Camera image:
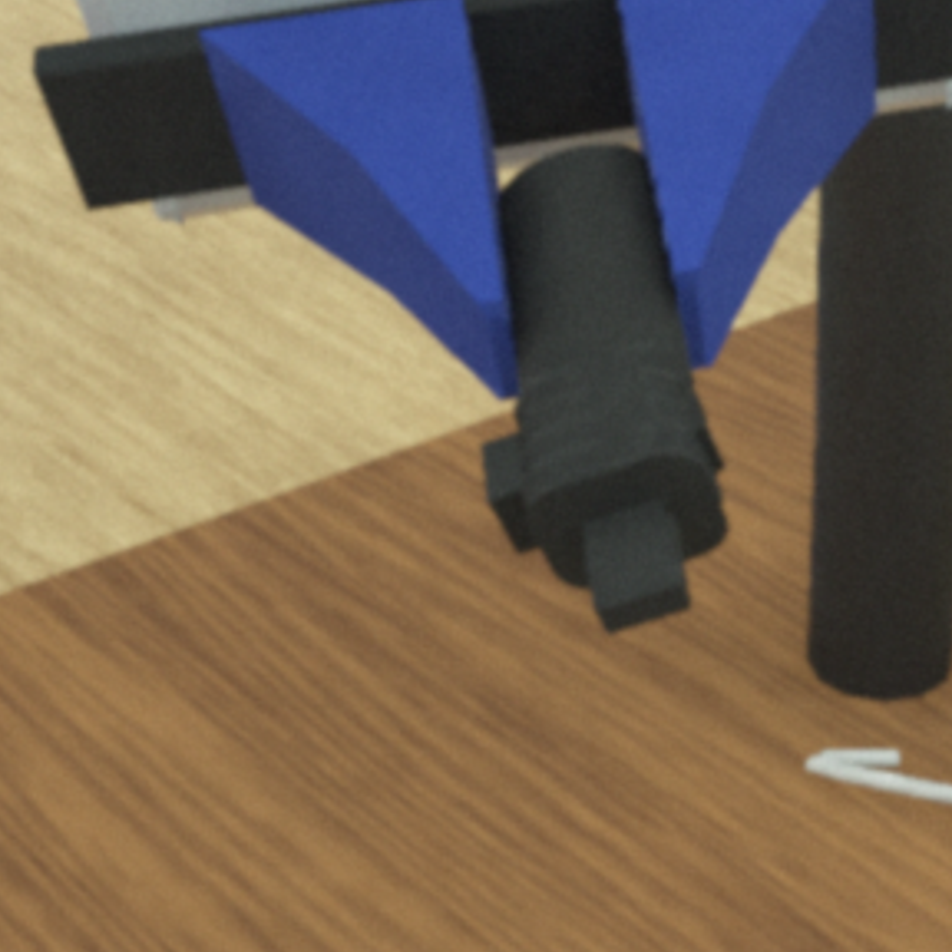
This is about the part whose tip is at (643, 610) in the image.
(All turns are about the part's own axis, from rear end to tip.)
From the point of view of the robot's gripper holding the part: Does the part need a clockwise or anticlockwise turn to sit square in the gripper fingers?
Anticlockwise
